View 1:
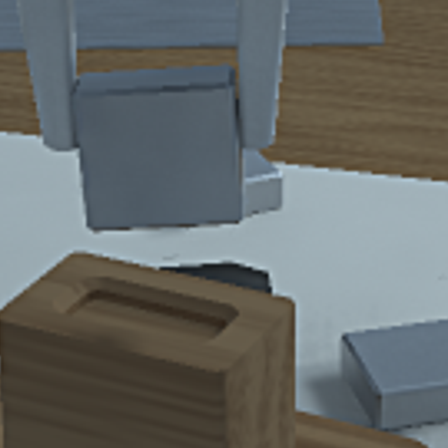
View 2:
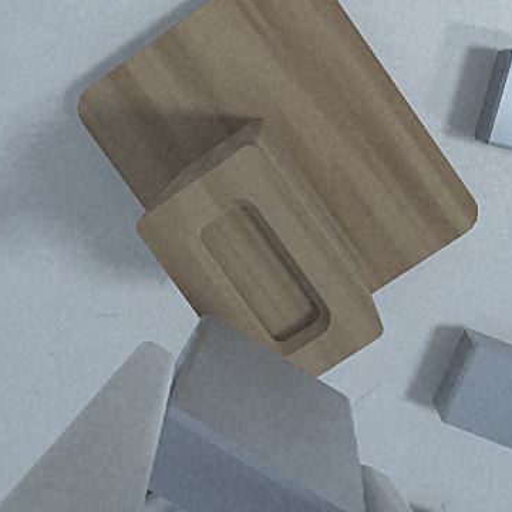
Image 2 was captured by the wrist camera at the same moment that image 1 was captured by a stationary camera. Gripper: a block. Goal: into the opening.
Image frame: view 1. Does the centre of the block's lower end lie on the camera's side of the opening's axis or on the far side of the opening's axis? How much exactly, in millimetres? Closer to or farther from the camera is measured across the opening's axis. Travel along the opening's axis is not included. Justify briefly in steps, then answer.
View 1: leading end at (167, 217), opening at (144, 308)
View 2: leading end at (263, 379), opening at (259, 278)
Let g be the gap along the axis, d the offset away from view 1's camera, and s the offset to the right in view 1
s ≈ 4.1 mm
In view 1 it looks 14.0 mm out along the axis: 0.88 g + 0.47 d = 14.0
In view 2 it looks 13.5 mm out along the axis: 0.4 g - 0.86 d + 0.31 s = 13.5
Solving: g = 18.8 mm, d = -5.5 mm
So: 5.5 mm to the camera's side
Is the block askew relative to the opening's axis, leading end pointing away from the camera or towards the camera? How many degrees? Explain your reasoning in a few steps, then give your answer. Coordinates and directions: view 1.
Leading end at (167, 217)
20 mm back along its center line: (155, 97)
If it were straight, that would be at (163, 99)
The difference has a component of 1.8 px away from the camera
At about 2.6 px/mm, that's 1.8 / 2.6 = 0.7 mm
Its tail end leans asin(0.7 / 20) = 2° that way, so its leading end points towards the camera
So: 2° towards
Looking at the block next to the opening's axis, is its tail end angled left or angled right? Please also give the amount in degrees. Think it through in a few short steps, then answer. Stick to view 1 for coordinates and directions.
Leading end at (167, 217)
20 mm back along its center line: (155, 97)
If it were straight, that would be at (163, 99)
The difference has a component of 7.7 px left
At about 6.64 px/mm, that's 7.7 / 6.64 = 1.2 mm
Its tail end leans asin(1.2 / 20) = 3° that way, so its leading end points right
So: 3° left
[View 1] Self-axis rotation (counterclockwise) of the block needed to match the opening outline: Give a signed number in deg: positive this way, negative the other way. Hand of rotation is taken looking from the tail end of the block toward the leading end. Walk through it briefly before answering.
Across its leading end, its midline runs from (93, 221) to (241, 213)
Matched to the opening, that would run from (103, 208) to (233, 227)
So it's rolled about 25° counterclockwise
So: -25
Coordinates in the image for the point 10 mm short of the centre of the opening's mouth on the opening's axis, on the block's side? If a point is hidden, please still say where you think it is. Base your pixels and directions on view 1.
(142, 253)
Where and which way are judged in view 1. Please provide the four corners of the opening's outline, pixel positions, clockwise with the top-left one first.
(58, 306), (91, 279), (231, 311), (200, 339)
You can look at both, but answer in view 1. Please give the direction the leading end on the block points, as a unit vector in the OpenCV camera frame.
[0.08, 0.91, 0.40]
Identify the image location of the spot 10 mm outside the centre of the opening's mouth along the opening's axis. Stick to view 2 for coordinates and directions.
(257, 304)
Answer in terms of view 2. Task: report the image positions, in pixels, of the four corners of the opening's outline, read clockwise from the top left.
(193, 236), (241, 203), (325, 320), (277, 351)
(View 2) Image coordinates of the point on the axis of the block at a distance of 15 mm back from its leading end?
(254, 450)
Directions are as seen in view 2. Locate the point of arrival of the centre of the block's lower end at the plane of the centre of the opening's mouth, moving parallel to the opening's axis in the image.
(267, 315)
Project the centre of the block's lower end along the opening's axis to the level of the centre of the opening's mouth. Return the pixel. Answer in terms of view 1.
(171, 324)
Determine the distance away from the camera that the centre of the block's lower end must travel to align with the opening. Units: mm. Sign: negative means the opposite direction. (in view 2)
-6.6
